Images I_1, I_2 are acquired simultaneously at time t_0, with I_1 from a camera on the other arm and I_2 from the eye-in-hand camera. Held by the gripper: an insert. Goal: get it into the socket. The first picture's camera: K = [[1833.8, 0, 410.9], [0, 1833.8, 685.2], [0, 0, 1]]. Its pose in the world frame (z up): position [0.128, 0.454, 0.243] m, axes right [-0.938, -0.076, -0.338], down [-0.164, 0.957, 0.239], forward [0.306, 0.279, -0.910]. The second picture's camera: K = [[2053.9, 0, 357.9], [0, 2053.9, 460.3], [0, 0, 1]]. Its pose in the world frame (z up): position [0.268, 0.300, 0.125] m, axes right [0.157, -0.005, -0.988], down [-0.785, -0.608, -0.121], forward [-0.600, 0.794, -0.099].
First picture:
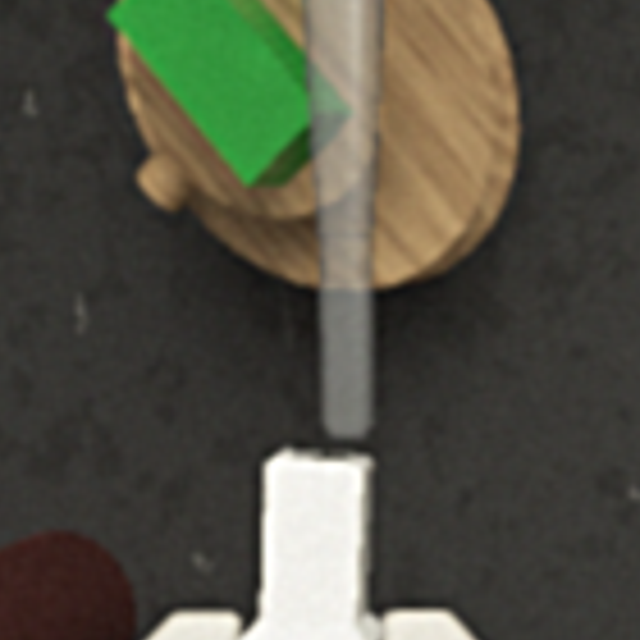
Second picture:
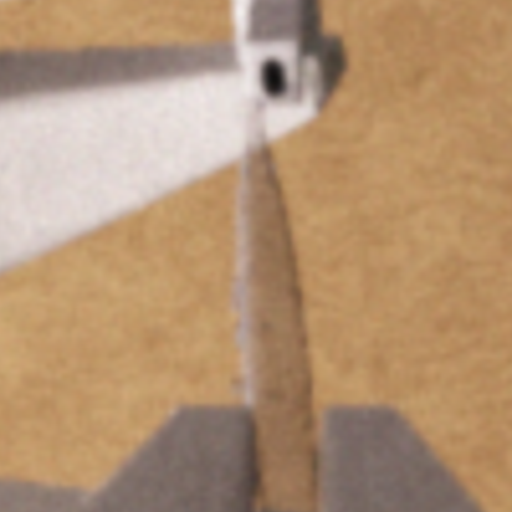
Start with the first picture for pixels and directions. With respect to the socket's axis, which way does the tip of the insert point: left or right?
right
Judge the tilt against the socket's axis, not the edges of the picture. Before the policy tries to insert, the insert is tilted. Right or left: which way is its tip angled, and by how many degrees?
Right, 3 degrees
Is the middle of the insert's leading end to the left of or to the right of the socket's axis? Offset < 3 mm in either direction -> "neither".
neither
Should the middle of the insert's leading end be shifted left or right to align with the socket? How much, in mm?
left, 1.9 mm
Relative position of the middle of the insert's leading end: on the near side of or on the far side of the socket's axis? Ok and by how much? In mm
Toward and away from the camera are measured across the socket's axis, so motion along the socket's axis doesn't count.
near side, 2.5 mm
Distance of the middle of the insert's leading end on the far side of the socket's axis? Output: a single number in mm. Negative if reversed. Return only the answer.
-2.5
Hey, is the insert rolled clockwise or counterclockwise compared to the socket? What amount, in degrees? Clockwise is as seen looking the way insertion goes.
Hard to tell from this view: probably between 19° clockwise and 12° counterclockwise. A closer look or another angle would help.
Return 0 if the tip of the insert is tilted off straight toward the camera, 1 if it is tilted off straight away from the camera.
0
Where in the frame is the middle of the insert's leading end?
[347, 436]
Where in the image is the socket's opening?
[320, 458]
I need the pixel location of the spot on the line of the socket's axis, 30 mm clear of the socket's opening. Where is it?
[336, 27]
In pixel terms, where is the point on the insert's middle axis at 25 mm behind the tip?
[344, 74]
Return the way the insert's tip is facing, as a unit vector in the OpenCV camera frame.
[0.00, 0.98, 0.19]
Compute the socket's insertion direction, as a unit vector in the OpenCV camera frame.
[-0.05, 0.96, 0.28]
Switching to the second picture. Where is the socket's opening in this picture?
[273, 78]
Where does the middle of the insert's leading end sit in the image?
[252, 110]
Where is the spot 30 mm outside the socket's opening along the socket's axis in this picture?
[262, 236]
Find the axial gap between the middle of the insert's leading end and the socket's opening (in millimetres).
2.1 mm
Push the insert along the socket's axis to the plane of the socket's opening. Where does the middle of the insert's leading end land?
[253, 101]
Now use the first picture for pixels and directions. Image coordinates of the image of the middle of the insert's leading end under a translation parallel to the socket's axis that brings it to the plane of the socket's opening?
[346, 464]
